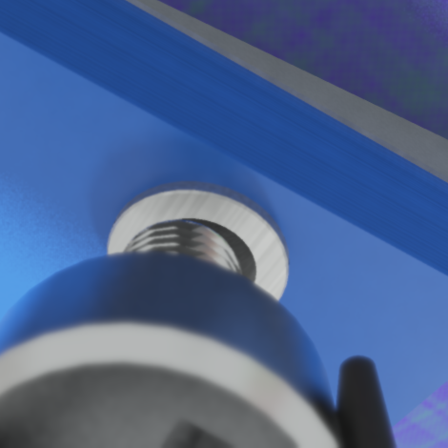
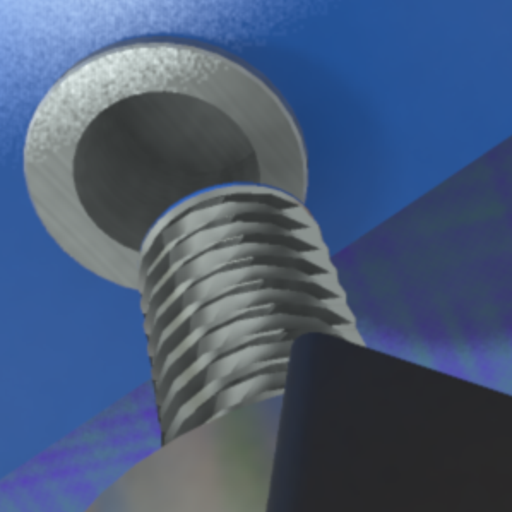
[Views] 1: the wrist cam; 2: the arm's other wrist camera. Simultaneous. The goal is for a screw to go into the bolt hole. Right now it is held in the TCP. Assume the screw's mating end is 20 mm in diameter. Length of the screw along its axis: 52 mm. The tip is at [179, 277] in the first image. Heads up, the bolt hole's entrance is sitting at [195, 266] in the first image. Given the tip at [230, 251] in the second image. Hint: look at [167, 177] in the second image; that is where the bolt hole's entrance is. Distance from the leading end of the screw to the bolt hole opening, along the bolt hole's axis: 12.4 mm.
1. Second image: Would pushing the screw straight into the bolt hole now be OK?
No. Tilt the screw's tail end 18 degrees to the left and 8 degrees toward the viewer, pivoting on its tip. Move the screw 8.9 mm to the left. Then guide it straight in.
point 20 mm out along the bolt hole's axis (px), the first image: [175, 356]
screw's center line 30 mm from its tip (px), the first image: [157, 391]
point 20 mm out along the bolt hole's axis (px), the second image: [134, 264]
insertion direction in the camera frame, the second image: [-0.08, -0.39, 0.92]
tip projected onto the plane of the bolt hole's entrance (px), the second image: [240, 199]
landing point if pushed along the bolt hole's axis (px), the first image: [191, 227]
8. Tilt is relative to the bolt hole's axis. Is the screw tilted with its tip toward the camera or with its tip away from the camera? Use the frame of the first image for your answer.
It's tilted 19° with its tip away from the camera.
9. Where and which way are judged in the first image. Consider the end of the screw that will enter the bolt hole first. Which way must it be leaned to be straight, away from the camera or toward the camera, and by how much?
Toward the camera, 19°
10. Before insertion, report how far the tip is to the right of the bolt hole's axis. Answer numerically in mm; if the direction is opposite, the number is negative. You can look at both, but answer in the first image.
-2.3
